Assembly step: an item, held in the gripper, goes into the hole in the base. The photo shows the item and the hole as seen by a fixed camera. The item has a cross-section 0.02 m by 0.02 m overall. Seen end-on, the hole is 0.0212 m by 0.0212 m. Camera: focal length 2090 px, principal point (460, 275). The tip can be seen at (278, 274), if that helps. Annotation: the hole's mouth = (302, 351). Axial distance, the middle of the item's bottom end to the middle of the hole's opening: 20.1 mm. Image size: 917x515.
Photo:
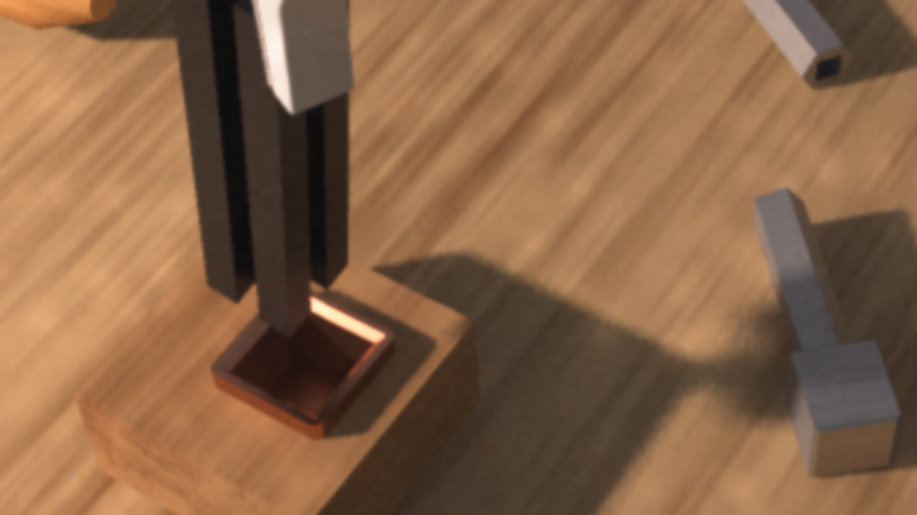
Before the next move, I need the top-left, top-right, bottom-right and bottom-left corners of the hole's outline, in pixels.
(291, 295), (374, 337), (313, 409), (229, 365)
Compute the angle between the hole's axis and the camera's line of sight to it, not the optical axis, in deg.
37.7
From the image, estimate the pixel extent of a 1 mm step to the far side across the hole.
3.9
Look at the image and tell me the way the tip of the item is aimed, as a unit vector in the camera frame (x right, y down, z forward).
[-0.05, 0.47, 0.88]
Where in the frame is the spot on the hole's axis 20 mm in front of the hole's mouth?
(290, 290)
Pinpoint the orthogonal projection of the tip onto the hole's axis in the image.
(290, 289)
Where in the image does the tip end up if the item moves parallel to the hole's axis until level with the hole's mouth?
(290, 336)
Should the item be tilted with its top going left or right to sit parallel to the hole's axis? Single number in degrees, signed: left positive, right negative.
3.6
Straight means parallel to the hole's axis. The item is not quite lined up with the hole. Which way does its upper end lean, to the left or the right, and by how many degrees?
To the right, 3.6°
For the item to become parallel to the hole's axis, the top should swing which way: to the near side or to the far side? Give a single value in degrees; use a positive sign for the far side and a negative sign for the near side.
11.8
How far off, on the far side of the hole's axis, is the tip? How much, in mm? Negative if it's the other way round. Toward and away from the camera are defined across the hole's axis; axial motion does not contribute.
4.4
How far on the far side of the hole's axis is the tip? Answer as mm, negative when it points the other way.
4.4
